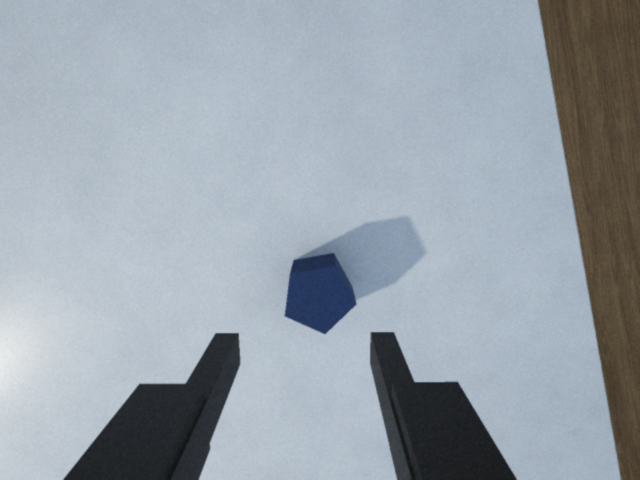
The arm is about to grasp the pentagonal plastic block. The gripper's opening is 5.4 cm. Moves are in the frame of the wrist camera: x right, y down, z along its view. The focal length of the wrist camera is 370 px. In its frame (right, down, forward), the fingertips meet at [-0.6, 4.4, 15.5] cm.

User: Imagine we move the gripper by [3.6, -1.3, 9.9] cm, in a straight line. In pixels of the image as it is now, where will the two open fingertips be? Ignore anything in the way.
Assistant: [323, 285] and [402, 284]

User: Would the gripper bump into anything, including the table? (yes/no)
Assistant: no
